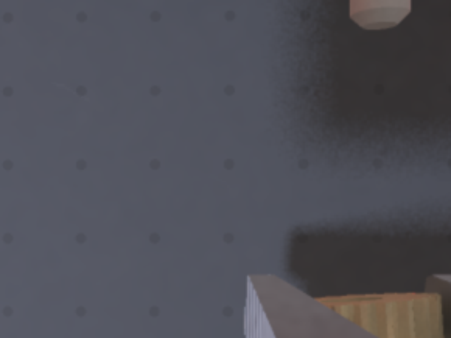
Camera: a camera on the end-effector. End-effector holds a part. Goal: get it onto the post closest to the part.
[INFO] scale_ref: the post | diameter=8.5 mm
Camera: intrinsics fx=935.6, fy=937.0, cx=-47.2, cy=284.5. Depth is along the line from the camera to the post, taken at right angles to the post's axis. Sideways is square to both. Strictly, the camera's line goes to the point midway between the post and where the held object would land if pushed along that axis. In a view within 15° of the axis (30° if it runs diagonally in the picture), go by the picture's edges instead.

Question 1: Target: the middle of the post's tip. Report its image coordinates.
(379,25)

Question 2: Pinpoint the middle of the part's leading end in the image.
(350,299)

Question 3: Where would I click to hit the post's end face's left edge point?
(362,27)

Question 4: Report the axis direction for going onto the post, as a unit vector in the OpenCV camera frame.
[0.00, -1.00, -0.02]

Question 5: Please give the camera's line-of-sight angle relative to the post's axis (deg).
77°

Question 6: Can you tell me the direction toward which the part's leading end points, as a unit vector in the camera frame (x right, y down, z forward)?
[-0.08, -1.00, -0.02]

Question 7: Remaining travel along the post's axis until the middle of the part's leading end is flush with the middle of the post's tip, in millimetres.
43.1 mm

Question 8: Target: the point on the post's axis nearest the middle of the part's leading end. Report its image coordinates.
(376,302)

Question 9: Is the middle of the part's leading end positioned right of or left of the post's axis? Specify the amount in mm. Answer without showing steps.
left, 3.9 mm

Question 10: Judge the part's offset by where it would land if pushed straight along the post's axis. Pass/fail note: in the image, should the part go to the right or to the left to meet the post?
To the right

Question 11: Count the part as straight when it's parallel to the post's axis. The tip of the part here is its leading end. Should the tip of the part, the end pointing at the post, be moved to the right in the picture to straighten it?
Yes

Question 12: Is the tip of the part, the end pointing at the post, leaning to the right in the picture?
No

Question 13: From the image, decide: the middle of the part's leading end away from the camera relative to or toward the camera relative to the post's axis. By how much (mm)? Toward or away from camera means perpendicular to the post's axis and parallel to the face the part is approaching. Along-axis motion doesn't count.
away, 10.8 mm

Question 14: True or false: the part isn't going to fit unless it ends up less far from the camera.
True
